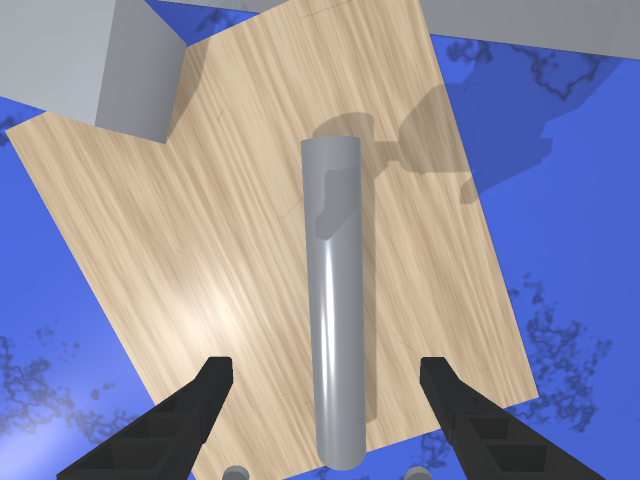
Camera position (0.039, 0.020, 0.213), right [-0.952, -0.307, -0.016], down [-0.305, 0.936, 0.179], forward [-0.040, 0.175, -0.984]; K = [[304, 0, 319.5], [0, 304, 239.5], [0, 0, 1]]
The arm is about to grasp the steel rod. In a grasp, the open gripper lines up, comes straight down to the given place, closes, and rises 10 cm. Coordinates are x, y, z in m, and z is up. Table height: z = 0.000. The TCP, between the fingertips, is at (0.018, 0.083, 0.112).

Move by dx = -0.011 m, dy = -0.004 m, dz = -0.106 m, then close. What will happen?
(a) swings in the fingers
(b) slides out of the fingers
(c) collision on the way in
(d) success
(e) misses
a
